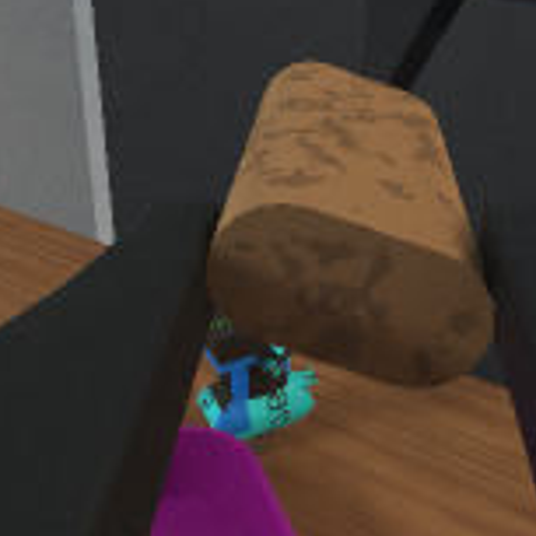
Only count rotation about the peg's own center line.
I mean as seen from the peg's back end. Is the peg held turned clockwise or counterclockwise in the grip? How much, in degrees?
clockwise, 19 degrees

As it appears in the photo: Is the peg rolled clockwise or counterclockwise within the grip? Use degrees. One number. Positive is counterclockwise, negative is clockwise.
-19
